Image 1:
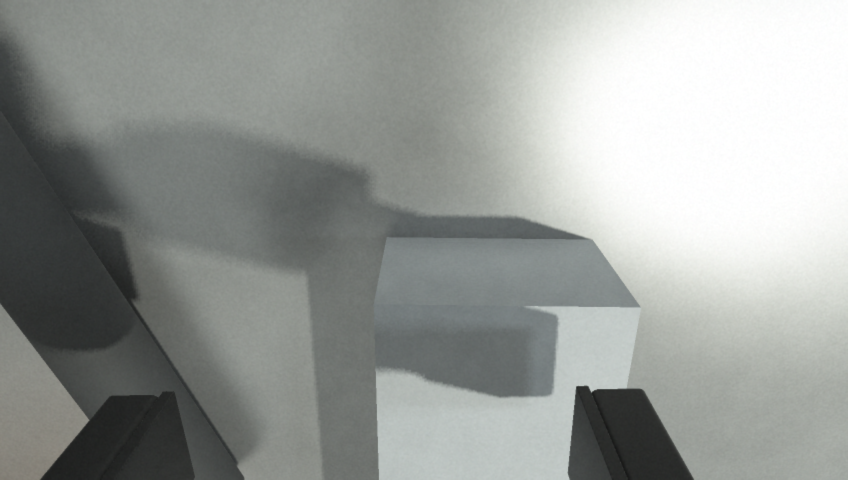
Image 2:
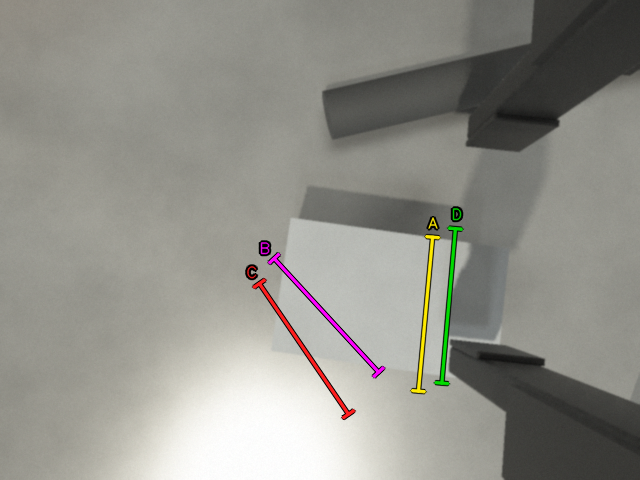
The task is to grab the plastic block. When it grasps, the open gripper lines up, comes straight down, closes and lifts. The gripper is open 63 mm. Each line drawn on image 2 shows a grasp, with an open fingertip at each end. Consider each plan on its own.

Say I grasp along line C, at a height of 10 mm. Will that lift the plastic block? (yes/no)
no

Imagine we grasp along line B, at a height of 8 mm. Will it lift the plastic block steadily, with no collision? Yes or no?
No

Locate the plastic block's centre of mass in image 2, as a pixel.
(384, 297)
